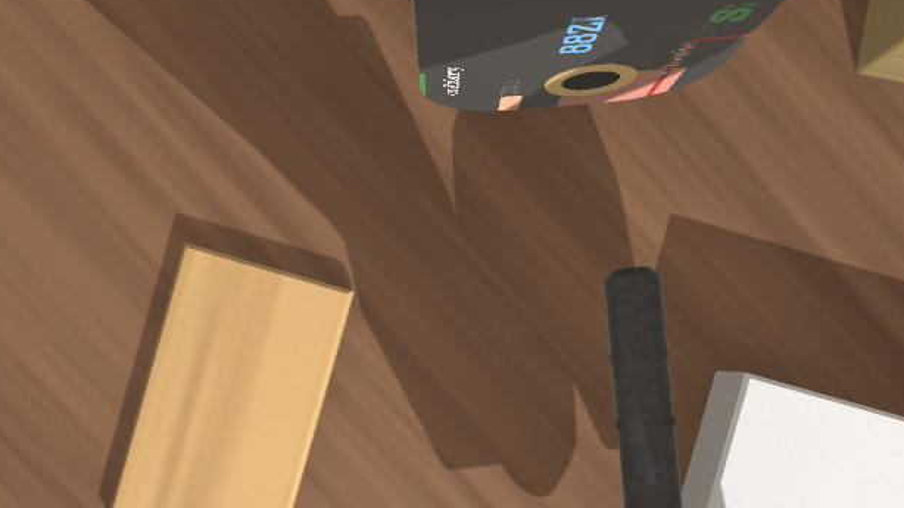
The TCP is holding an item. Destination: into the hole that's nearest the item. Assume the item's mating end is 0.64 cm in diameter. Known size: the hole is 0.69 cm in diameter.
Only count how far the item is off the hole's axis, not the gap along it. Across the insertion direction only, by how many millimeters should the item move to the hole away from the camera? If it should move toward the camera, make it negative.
+6 mm
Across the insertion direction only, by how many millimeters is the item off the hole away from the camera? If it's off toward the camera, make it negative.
-6 mm
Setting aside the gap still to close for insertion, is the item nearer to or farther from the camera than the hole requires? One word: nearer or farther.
nearer
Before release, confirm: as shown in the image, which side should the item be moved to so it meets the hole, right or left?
Left
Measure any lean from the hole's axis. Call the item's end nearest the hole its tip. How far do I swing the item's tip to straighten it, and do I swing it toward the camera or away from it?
3°, toward the camera
